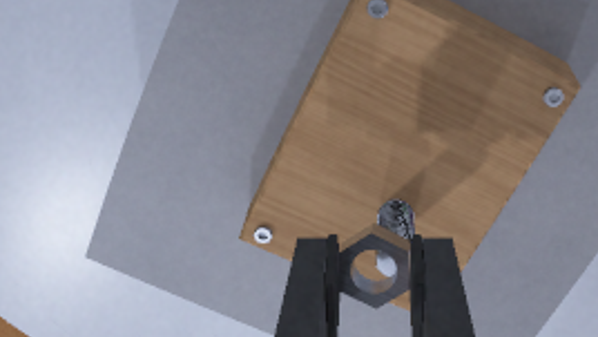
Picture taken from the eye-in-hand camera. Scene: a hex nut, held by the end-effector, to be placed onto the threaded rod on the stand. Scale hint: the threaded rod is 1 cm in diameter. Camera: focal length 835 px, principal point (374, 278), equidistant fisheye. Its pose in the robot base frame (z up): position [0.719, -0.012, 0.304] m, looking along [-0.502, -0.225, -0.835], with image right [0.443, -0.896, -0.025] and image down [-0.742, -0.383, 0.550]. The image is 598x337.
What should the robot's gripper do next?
Swing the hex nut's tail end 3 degrees to the right and 13 degrees away from the viewer, pivoting on its leading end. Shift the hex nut 0.0045 m to the right and 0.0036 m away from the viewer. Then guide it straight on.

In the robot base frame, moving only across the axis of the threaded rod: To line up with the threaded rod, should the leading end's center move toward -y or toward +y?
-y

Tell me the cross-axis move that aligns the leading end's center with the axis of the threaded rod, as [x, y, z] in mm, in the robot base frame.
[-1.3, -5.6, 0.0]

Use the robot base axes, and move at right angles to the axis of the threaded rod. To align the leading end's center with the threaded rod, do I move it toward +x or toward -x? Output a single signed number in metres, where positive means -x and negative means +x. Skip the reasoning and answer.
0.0013

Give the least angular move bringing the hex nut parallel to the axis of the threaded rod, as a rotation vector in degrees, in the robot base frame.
[9, -10, 0]

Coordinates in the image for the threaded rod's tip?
(395, 262)

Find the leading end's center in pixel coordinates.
(376, 259)

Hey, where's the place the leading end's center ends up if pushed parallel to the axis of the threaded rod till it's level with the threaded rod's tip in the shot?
(377, 249)
